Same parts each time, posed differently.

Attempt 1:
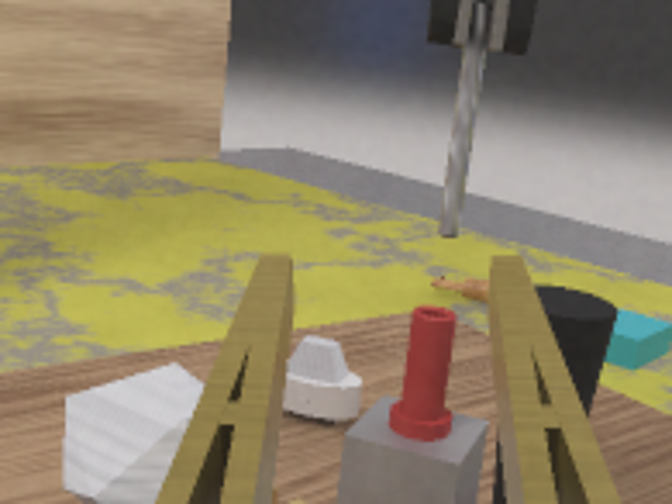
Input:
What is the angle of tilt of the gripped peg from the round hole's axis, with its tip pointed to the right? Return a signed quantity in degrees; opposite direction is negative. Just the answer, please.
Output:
0
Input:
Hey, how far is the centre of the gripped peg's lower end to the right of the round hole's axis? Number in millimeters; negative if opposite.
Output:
+0.5

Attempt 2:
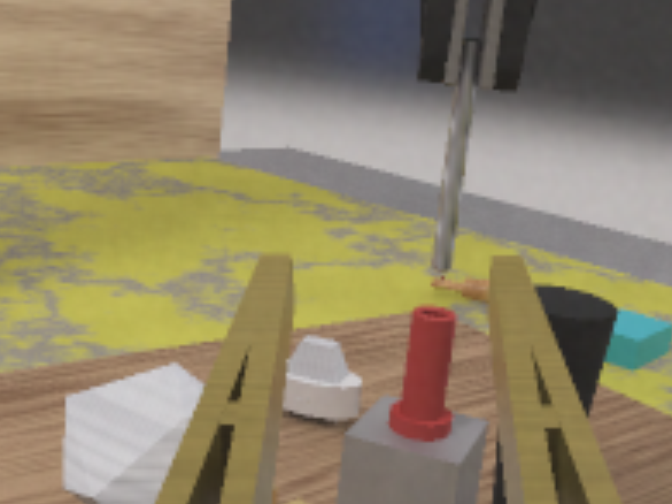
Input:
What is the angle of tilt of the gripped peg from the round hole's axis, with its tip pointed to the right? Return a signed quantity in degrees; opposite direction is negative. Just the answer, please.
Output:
0
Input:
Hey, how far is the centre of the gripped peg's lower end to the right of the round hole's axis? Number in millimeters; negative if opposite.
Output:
0.0

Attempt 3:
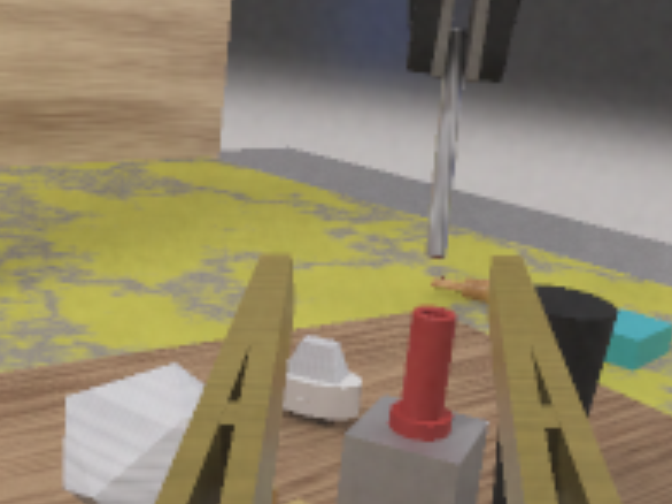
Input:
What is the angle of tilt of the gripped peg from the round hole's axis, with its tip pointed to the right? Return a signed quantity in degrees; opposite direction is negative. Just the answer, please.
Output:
+2
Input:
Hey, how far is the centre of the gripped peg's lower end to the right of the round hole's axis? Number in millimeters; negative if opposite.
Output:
-1.4

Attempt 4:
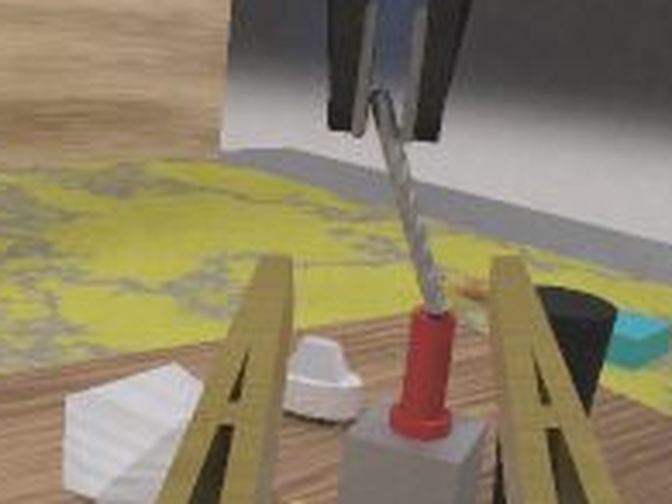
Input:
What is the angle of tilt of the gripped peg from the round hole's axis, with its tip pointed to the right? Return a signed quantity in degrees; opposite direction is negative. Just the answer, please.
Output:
+22
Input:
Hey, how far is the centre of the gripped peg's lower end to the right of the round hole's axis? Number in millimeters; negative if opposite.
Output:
+0.6

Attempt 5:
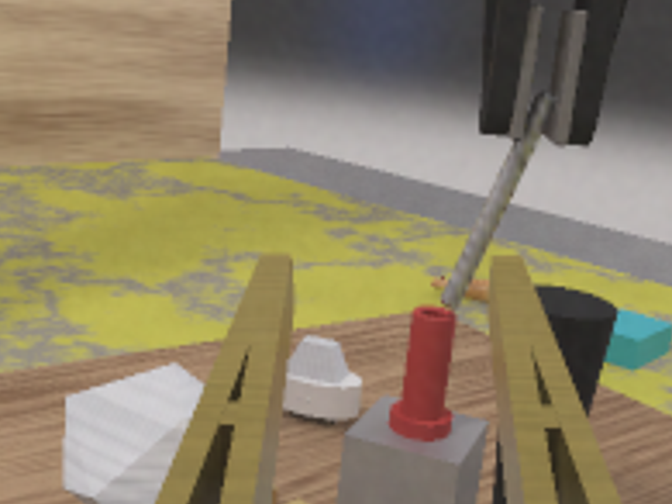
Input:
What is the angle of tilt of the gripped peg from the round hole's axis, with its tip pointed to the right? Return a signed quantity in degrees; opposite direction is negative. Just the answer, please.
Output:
-17
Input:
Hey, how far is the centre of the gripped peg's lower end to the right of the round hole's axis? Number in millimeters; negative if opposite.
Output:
+2.5

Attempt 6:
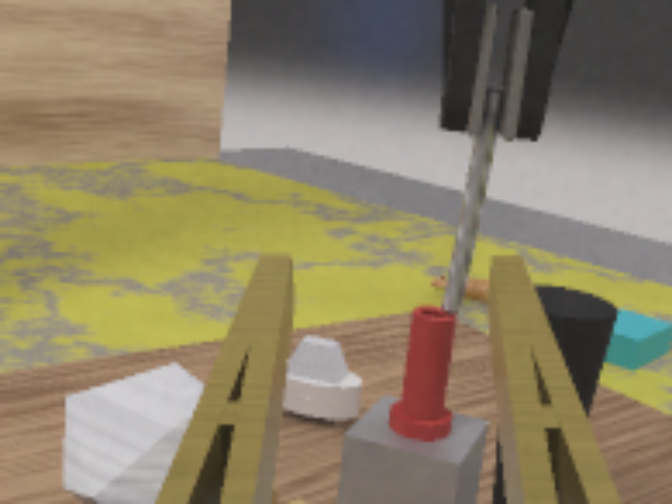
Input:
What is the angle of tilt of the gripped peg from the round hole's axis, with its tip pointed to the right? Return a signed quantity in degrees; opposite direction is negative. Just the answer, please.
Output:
-3
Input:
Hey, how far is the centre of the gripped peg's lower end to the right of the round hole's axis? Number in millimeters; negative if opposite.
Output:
+3.2
